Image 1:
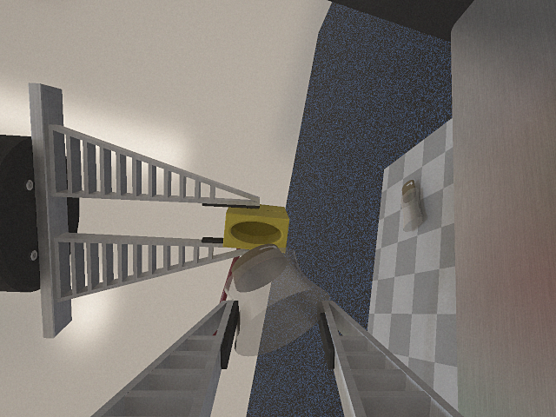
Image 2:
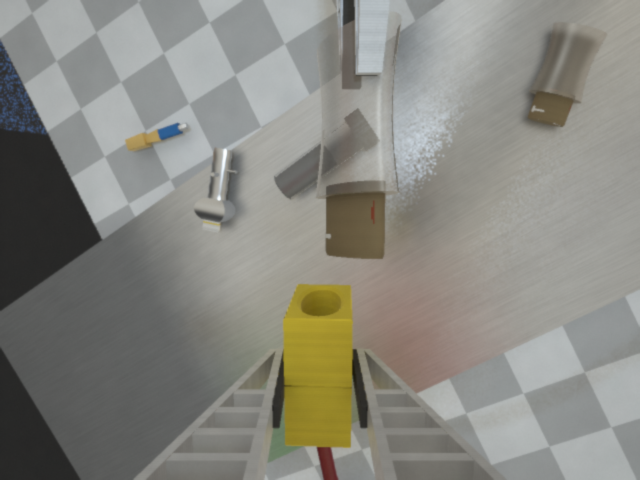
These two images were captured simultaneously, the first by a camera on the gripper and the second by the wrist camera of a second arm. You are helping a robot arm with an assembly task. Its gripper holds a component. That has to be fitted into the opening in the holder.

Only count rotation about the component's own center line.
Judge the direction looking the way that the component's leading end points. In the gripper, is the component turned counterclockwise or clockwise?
counterclockwise
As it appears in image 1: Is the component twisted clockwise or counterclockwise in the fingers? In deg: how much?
counterclockwise, 28°
